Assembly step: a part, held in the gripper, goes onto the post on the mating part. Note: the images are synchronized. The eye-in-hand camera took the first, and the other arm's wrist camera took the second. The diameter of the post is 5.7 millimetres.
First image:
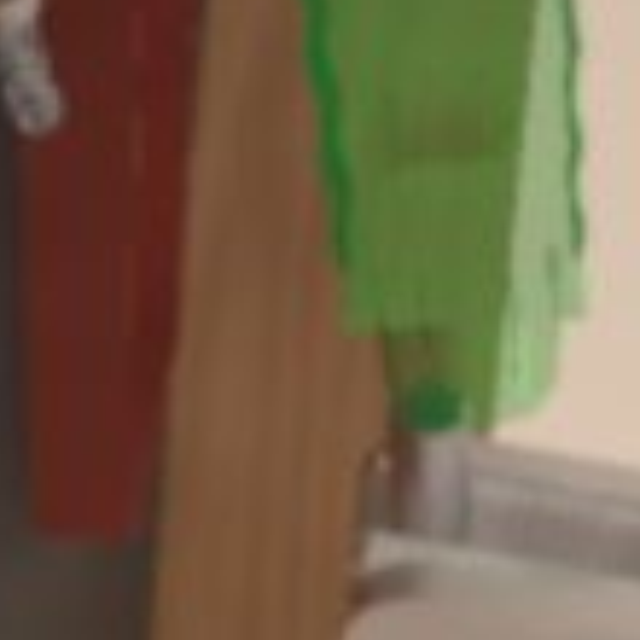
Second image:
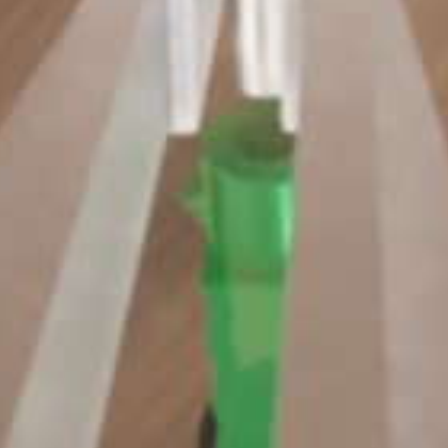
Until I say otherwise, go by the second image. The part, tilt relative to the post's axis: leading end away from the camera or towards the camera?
Towards
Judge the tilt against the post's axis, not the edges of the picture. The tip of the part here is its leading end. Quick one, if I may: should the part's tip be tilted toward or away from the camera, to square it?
Away
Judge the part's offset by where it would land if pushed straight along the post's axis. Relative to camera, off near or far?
Near
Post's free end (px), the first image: [429, 409]
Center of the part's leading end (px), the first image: [472, 371]
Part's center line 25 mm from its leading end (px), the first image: [446, 58]
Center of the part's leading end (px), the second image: [269, 138]
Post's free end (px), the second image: [268, 82]
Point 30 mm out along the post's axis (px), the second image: [283, 364]
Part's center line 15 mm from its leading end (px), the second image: [279, 274]
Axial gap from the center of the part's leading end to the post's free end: 3.7 mm
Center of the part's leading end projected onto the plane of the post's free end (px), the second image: [266, 101]
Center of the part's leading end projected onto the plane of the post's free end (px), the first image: [471, 411]
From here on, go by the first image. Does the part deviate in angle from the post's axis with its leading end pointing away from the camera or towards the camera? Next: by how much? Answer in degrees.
0°
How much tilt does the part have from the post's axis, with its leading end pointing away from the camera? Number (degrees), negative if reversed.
0
